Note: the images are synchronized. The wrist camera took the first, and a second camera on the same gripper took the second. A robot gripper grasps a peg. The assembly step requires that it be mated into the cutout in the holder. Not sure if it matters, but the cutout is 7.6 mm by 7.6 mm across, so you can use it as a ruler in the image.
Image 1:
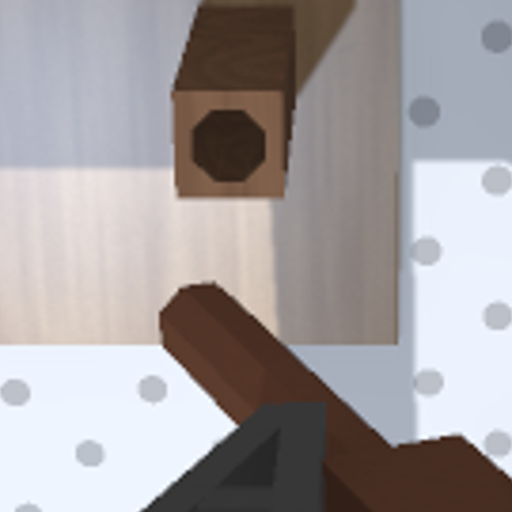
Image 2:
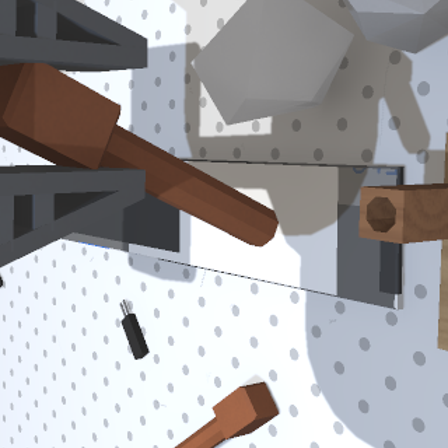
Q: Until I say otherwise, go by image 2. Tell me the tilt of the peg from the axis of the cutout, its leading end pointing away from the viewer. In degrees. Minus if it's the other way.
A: 4
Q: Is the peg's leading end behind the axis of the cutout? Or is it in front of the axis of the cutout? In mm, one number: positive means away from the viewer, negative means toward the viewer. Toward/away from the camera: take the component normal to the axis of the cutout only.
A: -4.2
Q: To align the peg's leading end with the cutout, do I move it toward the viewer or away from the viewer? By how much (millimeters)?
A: Away, 4.2 mm
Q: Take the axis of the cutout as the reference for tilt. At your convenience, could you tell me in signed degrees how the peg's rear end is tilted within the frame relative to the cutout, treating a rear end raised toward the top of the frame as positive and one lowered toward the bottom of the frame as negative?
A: +23°
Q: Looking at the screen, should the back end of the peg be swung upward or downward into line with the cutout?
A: downward
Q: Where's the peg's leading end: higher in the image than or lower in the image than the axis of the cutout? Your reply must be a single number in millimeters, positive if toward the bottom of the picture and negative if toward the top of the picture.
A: 1.0
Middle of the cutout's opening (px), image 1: [228, 145]
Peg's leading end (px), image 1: [199, 322]
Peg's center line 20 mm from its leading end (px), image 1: [282, 405]
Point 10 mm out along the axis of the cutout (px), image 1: [222, 175]
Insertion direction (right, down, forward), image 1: [0.00, -0.46, 0.89]
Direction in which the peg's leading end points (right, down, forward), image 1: [-0.40, -0.42, 0.81]
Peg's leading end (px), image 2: [262, 228]
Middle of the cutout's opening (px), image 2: [380, 214]
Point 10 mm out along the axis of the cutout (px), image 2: [349, 216]
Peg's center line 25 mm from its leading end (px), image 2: [165, 176]
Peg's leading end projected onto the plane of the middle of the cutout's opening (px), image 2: [397, 218]
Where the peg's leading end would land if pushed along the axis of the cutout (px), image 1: [226, 185]
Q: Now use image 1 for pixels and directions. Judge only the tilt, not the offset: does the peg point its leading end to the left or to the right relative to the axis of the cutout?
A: Left
